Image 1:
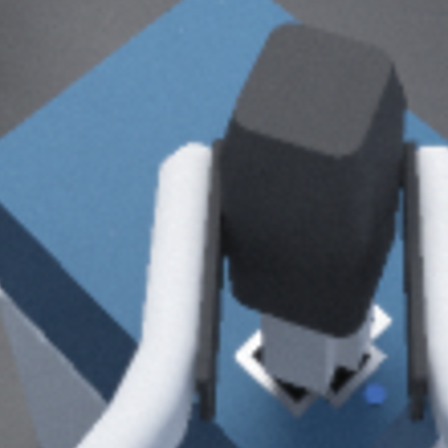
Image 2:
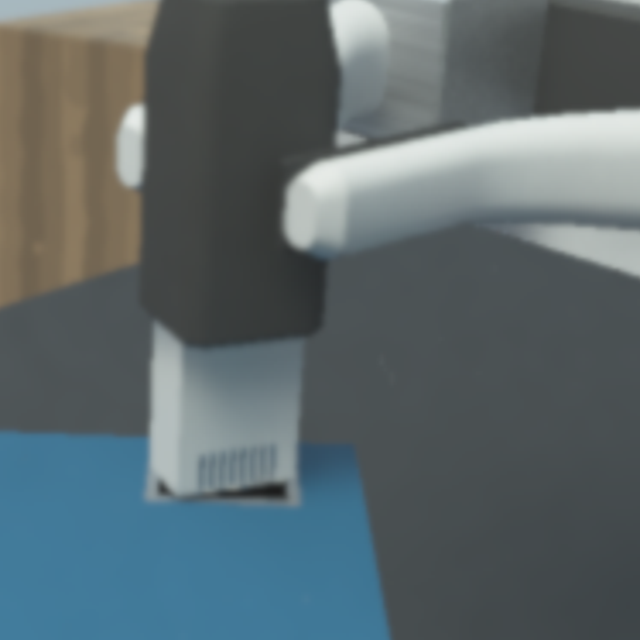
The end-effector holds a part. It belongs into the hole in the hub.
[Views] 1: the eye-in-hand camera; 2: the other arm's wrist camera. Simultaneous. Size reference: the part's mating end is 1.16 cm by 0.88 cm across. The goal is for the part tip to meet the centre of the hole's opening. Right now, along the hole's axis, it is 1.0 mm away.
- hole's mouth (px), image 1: (313, 337)
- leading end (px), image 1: (314, 332)
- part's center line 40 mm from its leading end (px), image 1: (314, 107)
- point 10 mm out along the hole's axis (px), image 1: (317, 294)
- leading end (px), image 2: (221, 474)
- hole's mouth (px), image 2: (222, 484)
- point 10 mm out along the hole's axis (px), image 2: (227, 380)
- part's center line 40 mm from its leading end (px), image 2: (243, 25)
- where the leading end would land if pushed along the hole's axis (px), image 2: (221, 484)
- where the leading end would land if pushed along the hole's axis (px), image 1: (314, 336)
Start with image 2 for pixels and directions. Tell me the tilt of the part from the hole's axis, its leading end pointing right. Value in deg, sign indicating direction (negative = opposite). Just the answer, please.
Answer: 0
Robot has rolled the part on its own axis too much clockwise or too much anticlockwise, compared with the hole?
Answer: anticlockwise
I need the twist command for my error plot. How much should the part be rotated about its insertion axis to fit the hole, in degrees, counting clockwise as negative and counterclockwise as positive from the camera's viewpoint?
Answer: -23°
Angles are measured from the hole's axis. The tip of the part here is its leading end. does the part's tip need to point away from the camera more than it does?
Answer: no
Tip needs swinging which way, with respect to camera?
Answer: Toward the camera.
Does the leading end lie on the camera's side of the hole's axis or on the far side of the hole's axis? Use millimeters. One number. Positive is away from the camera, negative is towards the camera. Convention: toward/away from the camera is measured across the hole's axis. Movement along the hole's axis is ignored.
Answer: 0
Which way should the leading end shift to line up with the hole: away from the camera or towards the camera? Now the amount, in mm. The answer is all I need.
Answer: 0 mm
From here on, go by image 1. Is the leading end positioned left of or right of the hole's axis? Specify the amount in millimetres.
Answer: 0 mm
